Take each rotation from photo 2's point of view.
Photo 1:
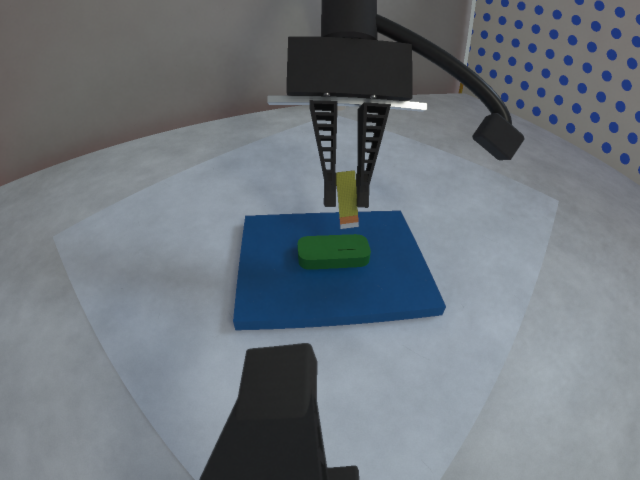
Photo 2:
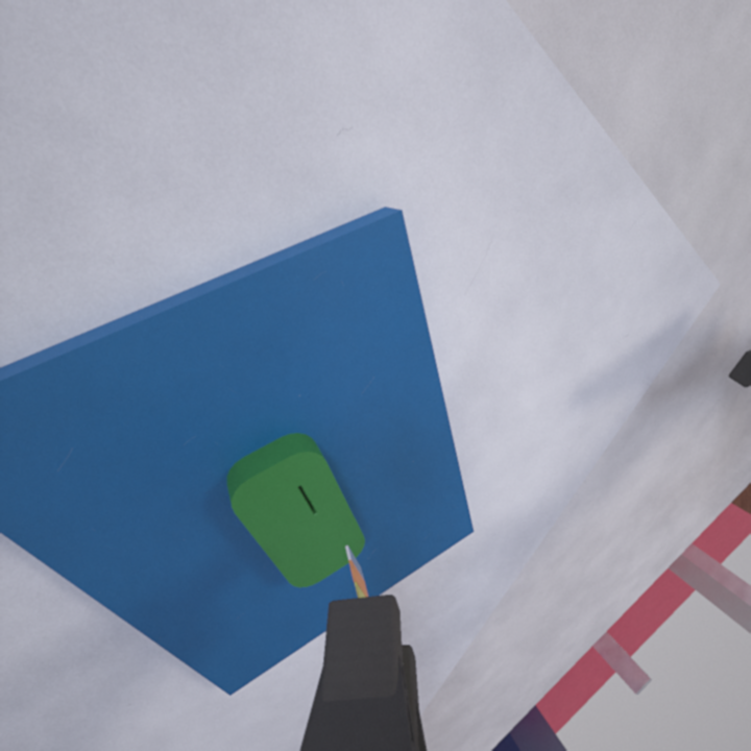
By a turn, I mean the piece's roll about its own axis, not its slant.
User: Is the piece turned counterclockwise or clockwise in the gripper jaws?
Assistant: Counterclockwise
